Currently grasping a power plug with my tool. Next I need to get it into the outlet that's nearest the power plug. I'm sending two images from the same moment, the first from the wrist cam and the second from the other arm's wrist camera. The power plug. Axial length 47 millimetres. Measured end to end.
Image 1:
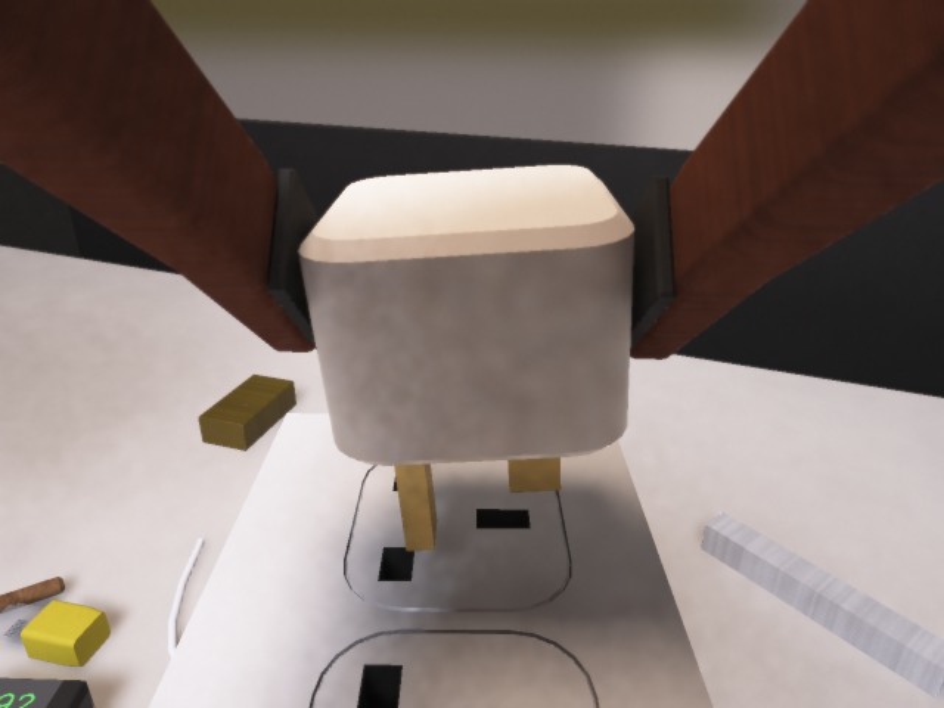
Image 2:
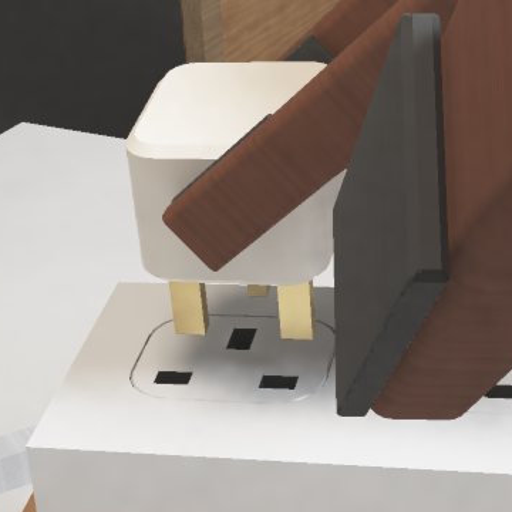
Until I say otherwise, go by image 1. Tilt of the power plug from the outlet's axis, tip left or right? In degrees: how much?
5° right
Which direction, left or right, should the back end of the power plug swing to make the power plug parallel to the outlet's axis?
Right
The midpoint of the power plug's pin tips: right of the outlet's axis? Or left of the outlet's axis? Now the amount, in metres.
0.0046 m right
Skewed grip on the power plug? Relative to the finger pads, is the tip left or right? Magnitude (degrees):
5° right
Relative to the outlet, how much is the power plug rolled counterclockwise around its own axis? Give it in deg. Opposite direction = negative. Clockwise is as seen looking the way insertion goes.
-1
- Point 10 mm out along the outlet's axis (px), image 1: (459, 469)
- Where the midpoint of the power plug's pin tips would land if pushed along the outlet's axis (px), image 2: (257, 346)
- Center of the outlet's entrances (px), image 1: (458, 518)
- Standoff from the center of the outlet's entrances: 0.0094 m
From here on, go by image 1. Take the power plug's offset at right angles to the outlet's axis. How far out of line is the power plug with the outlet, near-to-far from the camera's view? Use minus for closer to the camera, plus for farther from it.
-3.9 mm
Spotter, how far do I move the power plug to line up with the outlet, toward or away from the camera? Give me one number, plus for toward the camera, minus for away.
-3.9 mm
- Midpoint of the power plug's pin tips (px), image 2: (254, 307)
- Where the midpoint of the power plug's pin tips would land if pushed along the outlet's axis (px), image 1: (485, 534)
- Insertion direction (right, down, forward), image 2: [0.11, 0.85, 0.52]
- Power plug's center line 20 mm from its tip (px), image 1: (479, 377)
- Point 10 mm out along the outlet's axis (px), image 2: (231, 314)
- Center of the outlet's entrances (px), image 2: (234, 356)
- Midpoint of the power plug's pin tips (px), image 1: (487, 488)
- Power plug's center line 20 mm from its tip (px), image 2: (246, 223)
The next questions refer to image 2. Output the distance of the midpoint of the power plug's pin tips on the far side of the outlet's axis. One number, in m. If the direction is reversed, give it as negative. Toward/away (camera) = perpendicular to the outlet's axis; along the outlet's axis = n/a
0.0035
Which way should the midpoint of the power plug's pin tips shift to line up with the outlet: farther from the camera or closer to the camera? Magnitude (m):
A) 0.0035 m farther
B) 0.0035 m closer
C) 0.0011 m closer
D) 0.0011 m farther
B
